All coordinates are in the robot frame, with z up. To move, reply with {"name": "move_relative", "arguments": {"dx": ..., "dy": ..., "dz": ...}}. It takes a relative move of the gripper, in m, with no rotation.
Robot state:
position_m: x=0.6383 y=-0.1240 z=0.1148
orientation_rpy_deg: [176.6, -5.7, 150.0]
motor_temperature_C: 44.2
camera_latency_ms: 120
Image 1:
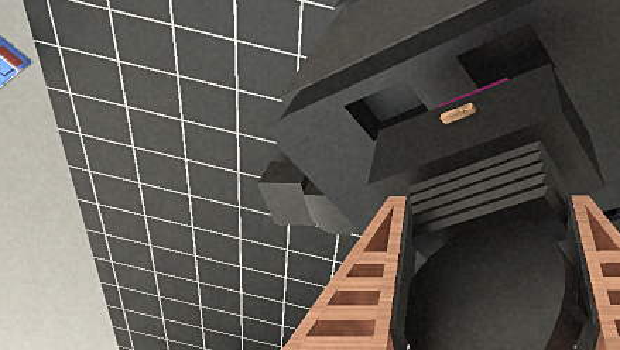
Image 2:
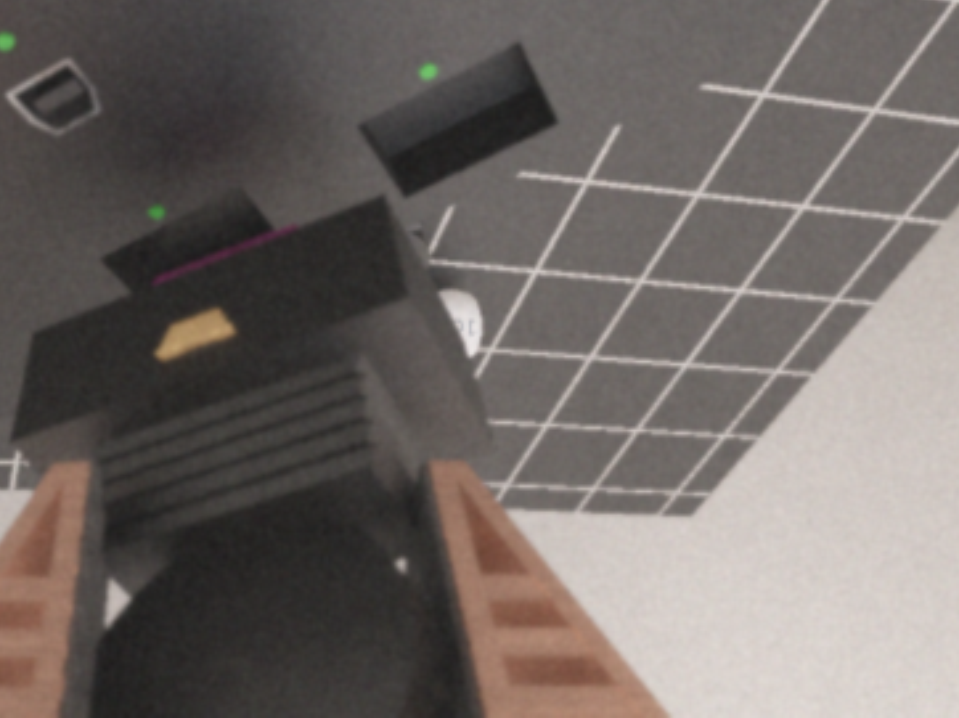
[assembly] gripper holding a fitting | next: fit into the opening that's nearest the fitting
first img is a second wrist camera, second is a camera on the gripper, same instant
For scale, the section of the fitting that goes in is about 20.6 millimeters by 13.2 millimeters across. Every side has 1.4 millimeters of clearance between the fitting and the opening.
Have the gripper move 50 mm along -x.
{"name": "move_relative", "arguments": {"dx": -0.0500, "dy": 0.0000, "dz": 0.0000}}
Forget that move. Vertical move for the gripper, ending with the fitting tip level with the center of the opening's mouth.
{"name": "move_relative", "arguments": {"dx": 0.0000, "dy": 0.0000, "dz": -0.0122}}
